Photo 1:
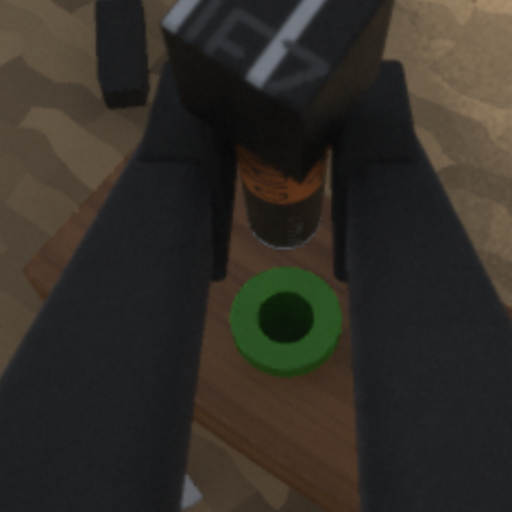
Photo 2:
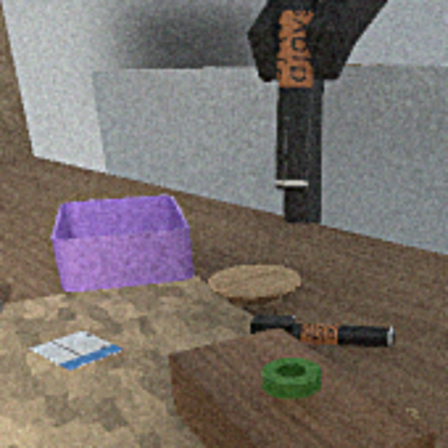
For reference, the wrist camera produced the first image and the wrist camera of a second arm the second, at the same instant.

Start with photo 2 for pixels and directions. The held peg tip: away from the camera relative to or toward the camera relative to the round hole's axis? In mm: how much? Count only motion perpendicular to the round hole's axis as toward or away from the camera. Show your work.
Photo 2: bottom at x=291, y=190, round hole at x=291, y=370
Photo 1: bottom at x=284, y=216, round hole at x=285, y=317
Let g be the gap along the axis, d the offset away from photo 2's camera, and s the offset to the right in photo 2
s ≈ 1.5 mm
In photo 2 it looks 71.0 mm out along the axis: 0.9 g + 0.44 d = 71.0
In photo 1 it looks 18.3 mm out along the axis: 0.31 g - 0.88 d - 0.35 s = 18.3
Solving: g = 76.2 mm, d = 5.5 mm
Answer: away, 5.5 mm
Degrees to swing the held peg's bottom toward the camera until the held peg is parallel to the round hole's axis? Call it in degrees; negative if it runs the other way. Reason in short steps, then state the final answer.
If it were straight, the held peg would be seen about 80° from end-on
It's seen about 90° from end-on
Its rear end leans 90 - 80 = 10° away from the camera, so its bottom points toward the camera
Answer: -10
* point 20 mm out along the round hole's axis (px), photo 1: x=284, y=290
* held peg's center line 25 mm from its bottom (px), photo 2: x=293, y=120
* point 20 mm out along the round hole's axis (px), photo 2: x=290, y=328
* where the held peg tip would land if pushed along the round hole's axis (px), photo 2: x=294, y=364
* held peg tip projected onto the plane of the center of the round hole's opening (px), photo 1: x=289, y=338
